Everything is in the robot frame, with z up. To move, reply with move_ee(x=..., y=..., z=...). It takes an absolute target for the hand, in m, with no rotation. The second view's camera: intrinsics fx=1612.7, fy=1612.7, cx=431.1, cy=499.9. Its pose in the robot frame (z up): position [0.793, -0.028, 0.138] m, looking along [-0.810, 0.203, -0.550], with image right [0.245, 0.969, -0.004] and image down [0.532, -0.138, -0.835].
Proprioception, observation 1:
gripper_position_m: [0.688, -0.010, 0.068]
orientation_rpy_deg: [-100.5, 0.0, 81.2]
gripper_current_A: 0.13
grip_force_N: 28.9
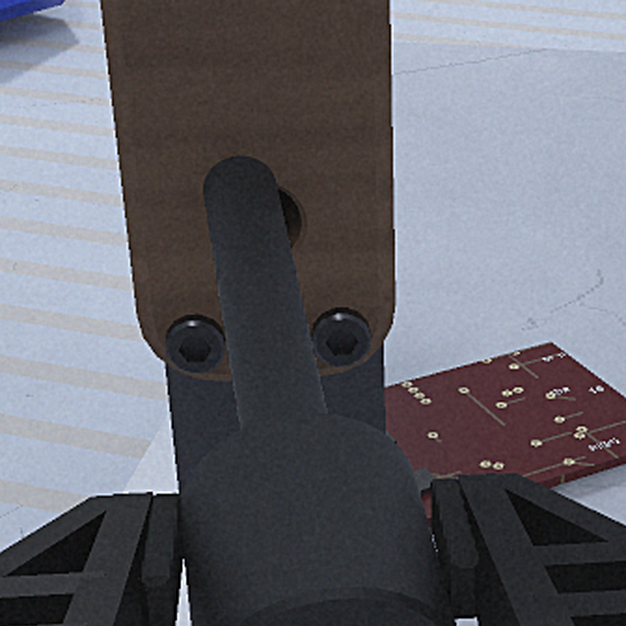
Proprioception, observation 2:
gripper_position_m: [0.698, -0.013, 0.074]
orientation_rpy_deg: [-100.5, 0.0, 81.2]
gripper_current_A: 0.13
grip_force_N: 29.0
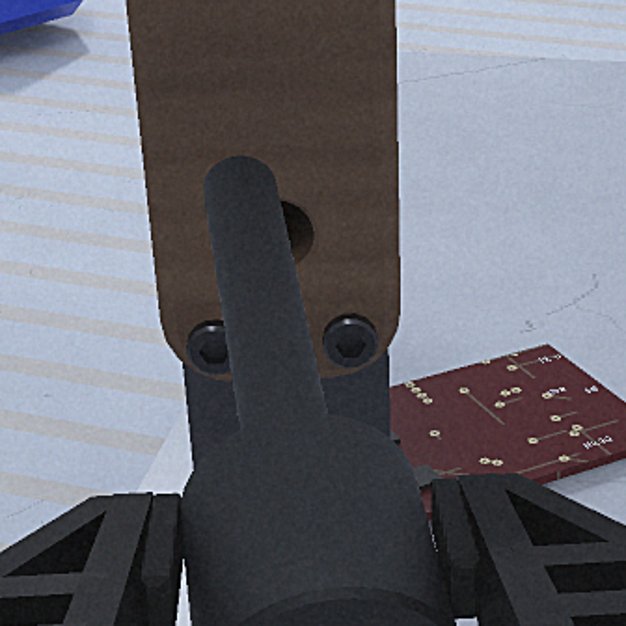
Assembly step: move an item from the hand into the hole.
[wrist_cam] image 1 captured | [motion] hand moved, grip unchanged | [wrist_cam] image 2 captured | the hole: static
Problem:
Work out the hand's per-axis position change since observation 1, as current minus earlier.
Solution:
[0.010, -0.003, 0.006]
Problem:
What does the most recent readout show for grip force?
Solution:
29.0 N
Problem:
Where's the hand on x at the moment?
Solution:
0.698 m
